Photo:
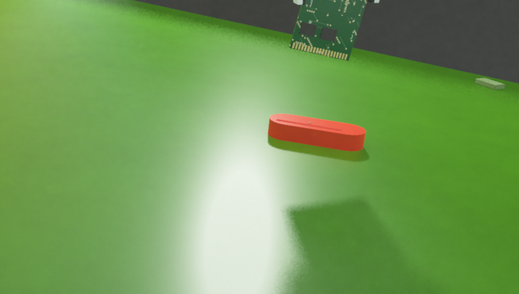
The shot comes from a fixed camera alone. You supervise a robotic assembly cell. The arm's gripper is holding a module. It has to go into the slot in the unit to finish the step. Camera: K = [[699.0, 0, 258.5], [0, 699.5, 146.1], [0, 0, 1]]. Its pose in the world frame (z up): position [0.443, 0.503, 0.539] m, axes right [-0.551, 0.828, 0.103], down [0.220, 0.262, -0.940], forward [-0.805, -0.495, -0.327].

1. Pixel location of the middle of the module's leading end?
[319, 54]

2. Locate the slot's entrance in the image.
[308, 125]

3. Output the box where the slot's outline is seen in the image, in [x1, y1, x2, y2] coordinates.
[277, 119, 340, 130]

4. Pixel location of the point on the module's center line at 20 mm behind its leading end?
[328, 23]

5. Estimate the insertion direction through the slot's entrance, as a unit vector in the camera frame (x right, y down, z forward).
[-0.10, 0.94, 0.33]

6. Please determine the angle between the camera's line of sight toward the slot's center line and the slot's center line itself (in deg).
73

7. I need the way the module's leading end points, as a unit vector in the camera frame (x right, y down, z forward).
[-0.26, 0.92, 0.31]

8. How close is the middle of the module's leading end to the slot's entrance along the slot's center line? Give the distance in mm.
45 mm

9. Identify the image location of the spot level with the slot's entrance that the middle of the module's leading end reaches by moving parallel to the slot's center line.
[310, 122]

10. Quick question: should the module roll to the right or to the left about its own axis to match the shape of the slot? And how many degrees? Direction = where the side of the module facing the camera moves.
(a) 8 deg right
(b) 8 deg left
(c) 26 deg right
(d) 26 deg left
d

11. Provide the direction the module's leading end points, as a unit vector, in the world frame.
[0.10, -0.13, -0.99]

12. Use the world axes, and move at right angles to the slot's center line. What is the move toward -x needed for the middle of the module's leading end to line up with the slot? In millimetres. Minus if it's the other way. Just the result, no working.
-5

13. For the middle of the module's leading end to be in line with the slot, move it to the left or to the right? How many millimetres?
1 mm left

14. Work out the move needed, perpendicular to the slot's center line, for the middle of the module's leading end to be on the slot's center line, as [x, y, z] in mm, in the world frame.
[4.9, 2.0, 0.0]

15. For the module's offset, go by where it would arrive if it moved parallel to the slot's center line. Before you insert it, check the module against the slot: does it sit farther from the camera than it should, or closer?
Farther

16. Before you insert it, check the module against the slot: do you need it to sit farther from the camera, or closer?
Closer

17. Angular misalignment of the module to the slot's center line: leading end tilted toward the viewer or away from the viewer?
Toward

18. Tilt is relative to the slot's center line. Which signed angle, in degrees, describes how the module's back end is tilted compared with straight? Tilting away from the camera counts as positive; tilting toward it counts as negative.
+2°

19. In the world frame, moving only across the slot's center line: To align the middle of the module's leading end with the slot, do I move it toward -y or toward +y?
+y
